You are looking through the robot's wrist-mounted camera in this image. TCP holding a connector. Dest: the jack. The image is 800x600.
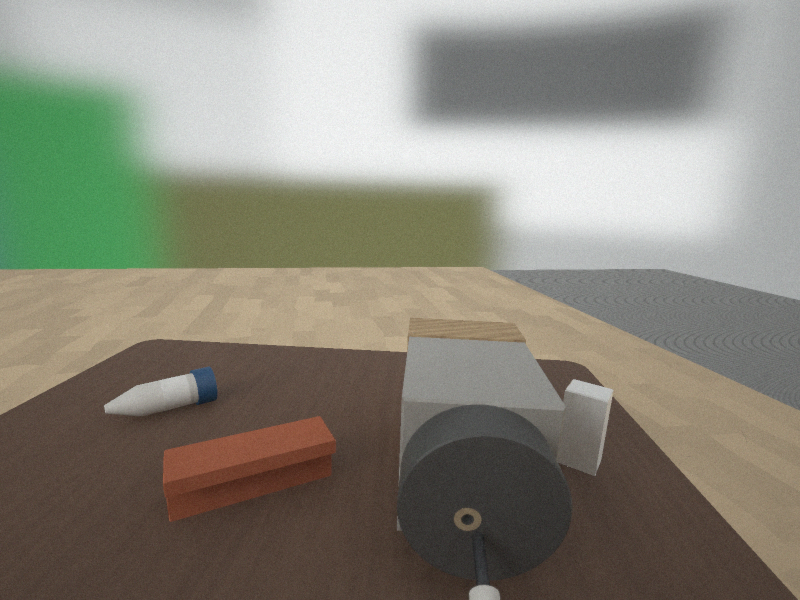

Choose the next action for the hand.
Swing the connector's back end 12 degrees closer to the camera, pivoting on its tip. Move the connector 3 mm left and 5 mm closer to the camera. Then guide it straight in.
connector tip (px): (477, 534)
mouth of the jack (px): (467, 519)
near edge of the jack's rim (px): (466, 514)
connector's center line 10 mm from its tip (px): (481, 565)
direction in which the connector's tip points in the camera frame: [0.06, -0.45, 0.89]
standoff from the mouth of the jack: 2 mm
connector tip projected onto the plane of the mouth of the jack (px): (476, 530)
